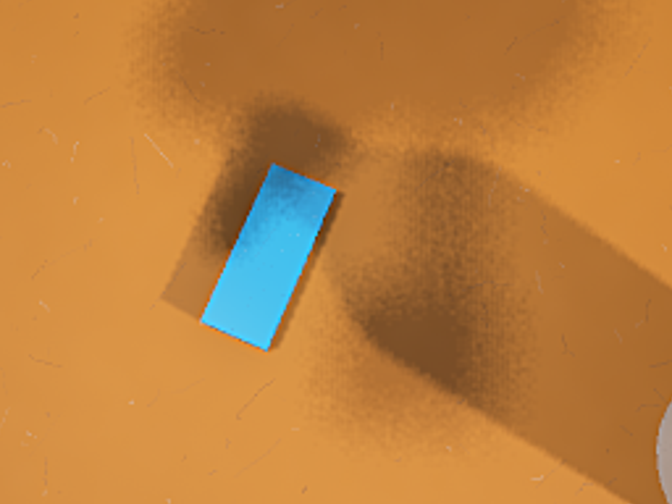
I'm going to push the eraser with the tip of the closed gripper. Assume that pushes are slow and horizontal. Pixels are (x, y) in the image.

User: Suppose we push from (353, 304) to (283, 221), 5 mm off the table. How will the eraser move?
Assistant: It slides, and turns counterclockwise by about 35° (seen from above).
